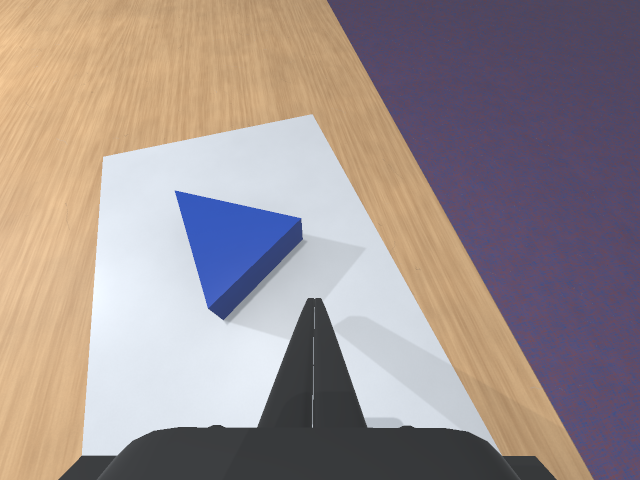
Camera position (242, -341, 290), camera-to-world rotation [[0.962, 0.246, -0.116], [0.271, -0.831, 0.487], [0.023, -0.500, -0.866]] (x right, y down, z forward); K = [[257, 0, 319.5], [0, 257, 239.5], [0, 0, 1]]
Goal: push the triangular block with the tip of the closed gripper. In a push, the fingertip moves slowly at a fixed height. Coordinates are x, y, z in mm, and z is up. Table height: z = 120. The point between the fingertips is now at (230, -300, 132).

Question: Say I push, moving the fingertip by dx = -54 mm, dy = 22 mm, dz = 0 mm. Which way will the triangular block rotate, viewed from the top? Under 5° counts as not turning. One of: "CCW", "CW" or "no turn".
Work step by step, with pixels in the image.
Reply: The push goes from (314, 307) to (246, 254).
In the image, it goes mostly left.
The center of mass is at (233, 244).
The push's line passes through the center of mass.
Pushing left, through the center of mass, slides it with almost no turn.
Answer: no turn
